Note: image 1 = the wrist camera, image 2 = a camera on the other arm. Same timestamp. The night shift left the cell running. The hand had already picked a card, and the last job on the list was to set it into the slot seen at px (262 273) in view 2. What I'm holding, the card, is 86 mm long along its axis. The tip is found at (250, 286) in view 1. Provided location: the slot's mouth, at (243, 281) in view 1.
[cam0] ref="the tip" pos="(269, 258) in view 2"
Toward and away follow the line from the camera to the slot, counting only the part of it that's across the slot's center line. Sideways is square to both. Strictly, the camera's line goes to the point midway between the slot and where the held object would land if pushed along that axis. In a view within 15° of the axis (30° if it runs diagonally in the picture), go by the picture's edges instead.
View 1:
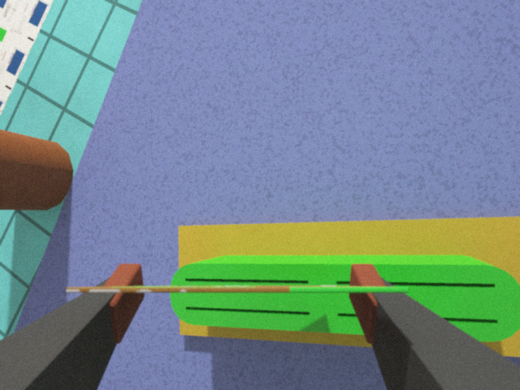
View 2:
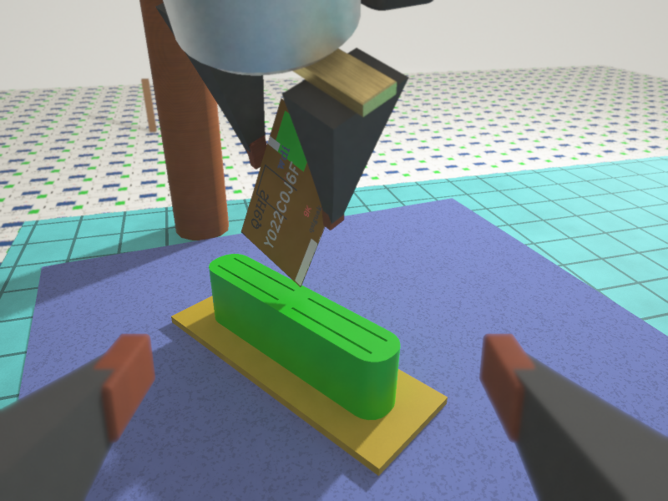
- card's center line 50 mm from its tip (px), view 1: (245, 287)
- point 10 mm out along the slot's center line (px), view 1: (235, 285)
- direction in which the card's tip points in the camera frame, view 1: [0.00, 0.23, 0.97]
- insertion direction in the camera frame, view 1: [0.29, 0.06, 0.96]
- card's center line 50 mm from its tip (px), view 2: (295, 184)
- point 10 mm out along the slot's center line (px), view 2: (261, 259)
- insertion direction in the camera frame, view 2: [-0.01, 0.88, 0.47]
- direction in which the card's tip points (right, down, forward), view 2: [-0.33, 0.79, 0.51]
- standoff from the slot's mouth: 13.3 mm
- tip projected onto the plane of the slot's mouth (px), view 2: (270, 278)
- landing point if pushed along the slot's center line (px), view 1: (260, 281)
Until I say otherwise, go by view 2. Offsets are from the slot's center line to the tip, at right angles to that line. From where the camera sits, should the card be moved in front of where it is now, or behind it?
behind
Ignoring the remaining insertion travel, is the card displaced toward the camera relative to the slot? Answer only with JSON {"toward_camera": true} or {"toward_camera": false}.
{"toward_camera": true}
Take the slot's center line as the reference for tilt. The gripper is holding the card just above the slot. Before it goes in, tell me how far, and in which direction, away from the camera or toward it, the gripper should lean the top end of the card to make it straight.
7.4 degrees, away from the camera
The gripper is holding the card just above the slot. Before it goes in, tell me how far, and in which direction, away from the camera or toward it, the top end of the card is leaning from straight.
7.4 degrees, toward the camera
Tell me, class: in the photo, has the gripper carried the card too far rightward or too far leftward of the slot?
It has carried it too far rightward.
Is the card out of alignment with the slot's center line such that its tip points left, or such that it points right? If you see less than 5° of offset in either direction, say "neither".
left
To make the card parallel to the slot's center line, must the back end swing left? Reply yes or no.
yes
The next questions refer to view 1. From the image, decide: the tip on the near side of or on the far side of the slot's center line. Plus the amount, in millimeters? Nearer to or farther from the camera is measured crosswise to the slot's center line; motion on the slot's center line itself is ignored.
near side, 6.6 mm
